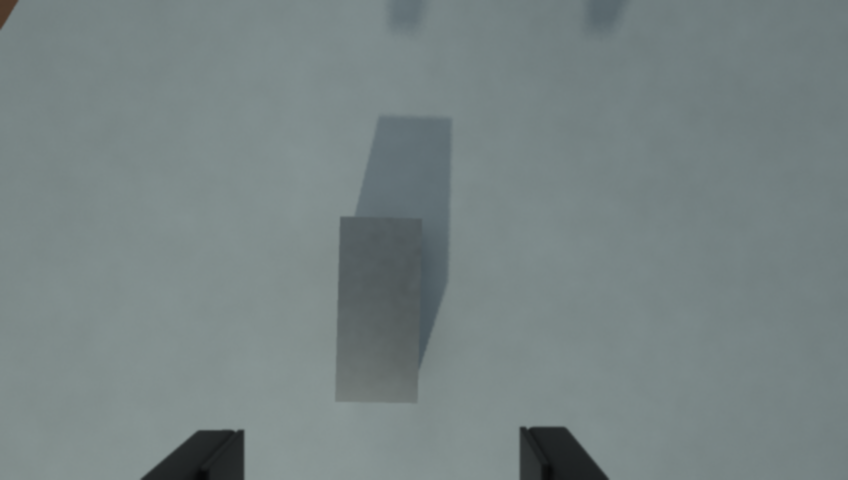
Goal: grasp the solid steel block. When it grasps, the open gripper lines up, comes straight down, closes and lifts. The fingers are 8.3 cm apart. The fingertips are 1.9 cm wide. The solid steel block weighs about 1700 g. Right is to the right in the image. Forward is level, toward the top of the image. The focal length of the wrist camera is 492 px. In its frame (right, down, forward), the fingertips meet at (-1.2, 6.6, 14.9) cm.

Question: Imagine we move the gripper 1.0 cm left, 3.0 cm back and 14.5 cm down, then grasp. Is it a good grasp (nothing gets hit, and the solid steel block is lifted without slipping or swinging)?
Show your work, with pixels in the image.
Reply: Open fingertips: (311, 405) and (451, 404)
Their height above the table: 1.3 cm
Way in: clear.
Between the pads: nothing. They close 0.4 cm to the side of it.
Answer: No.

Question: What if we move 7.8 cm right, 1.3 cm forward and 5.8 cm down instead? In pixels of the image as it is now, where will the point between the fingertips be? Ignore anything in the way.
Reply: (576, 366)

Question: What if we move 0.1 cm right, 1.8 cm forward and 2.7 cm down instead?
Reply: (389, 377)
